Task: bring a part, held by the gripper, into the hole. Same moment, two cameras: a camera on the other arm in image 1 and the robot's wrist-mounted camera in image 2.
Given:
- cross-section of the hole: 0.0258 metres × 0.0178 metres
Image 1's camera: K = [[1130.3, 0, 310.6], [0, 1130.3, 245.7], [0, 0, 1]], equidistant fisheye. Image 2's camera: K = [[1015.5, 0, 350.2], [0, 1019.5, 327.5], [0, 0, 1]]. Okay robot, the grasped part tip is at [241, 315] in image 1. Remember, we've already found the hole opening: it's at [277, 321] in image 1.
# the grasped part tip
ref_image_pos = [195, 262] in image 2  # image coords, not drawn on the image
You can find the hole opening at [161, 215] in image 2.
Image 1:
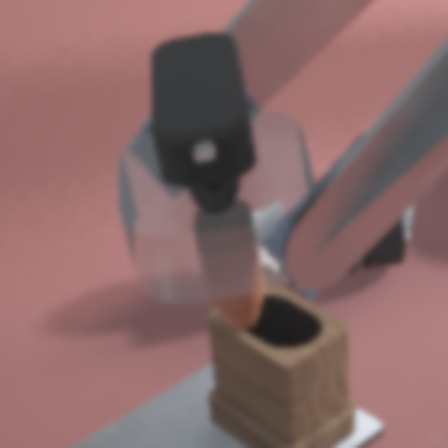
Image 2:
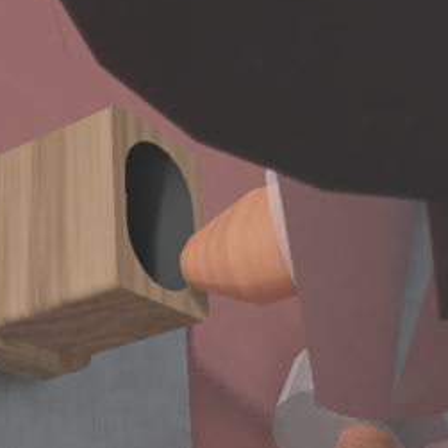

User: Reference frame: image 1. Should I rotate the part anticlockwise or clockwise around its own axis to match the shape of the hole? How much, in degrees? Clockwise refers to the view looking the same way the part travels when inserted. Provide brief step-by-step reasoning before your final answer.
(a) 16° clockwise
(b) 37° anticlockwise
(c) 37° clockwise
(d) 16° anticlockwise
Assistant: Across its leading end, its midline runs from [228, 318] to [255, 313]
Matched to the hole, that would run from [232, 322] to [251, 308]
So it's rolled about 37° clockwise
Answer: b

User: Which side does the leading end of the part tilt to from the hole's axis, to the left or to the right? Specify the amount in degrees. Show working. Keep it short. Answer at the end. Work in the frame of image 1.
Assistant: Leading end at [241, 315]
50 mm back along its center line: [210, 153]
If it were straight, that would be at [230, 146]
The difference has a component of 20.6 px to the left
At about 4.26 px/mm, that's 20.6 / 4.26 = 4.8 mm
Its tail end leans asin(4.8 / 50) = 6° that way, so its leading end points to the right
Answer: Right, 6°

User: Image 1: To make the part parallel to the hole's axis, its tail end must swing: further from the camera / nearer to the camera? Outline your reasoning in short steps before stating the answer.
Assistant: If it were straight, the part would be seen about 53° from end-on
It's seen about 50° from end-on
Its tail end leans 53 - 50 = 3° nearer to the camera, so its leading end points further from the camera
Answer: Further

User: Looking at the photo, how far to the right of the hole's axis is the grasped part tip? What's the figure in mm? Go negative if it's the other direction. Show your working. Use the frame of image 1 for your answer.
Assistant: Leading end at [241, 315], hole at [277, 321]
Gap along the axis ≈ 1.6 mm
Pushed straight in, it lands at [242, 320]
Its miss has a component of 35.2 px to the left
Scale that way ≈ 3.85 px/mm
Offset = 35.2 / 3.85 = 9.1 mm
Answer: -9.1

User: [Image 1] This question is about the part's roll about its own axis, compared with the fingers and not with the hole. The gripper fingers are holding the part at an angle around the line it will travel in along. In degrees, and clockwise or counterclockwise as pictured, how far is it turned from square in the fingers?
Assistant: 31 degrees, clockwise

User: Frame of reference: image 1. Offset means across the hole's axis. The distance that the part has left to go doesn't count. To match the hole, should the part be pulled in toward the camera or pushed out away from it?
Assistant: Pulled in

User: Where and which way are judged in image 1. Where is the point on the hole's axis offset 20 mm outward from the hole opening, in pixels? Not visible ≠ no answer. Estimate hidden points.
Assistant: [274, 257]

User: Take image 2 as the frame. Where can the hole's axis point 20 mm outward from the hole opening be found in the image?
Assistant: [264, 177]

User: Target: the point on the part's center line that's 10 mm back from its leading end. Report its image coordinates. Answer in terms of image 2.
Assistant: [248, 249]

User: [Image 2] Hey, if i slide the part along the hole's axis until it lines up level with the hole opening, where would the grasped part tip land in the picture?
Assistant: [187, 265]
